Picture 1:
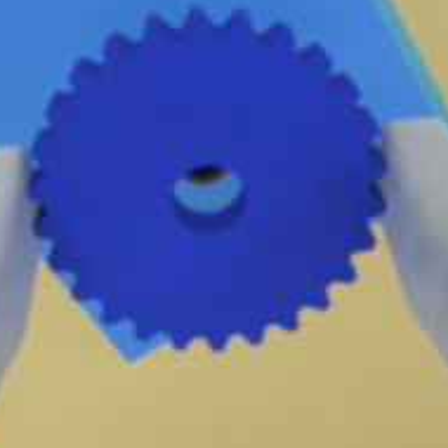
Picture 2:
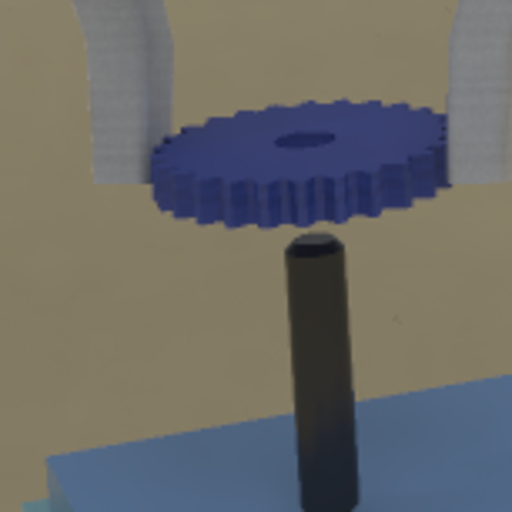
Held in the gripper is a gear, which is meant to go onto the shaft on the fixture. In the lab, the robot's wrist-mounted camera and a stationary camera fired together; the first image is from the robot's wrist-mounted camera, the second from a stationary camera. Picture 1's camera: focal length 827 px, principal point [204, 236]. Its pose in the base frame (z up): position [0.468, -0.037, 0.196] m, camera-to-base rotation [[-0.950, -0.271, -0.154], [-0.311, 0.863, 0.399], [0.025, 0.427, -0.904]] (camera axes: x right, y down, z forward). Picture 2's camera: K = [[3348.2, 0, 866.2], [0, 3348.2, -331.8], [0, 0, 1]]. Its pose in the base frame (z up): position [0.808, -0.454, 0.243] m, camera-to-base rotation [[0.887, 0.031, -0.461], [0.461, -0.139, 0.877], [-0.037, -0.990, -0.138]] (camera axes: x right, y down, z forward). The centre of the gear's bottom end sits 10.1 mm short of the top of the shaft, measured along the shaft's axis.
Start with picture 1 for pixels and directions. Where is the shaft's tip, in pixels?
[202, 159]

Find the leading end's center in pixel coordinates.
[207, 180]

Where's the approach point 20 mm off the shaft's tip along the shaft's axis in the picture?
[205, 205]

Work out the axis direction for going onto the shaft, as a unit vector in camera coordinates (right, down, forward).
[-0.03, -0.43, 0.90]

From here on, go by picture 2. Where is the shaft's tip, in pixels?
[314, 238]

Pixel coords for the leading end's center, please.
[307, 183]

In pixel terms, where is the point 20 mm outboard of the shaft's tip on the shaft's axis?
[307, 129]

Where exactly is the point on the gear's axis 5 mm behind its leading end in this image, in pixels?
[305, 156]

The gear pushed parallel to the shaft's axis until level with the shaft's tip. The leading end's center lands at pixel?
[311, 238]

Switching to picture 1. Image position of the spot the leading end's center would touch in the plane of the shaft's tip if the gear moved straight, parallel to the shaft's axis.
[205, 158]

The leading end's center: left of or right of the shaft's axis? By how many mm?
right, 0.5 mm

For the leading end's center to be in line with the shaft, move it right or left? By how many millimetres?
left, 0.5 mm
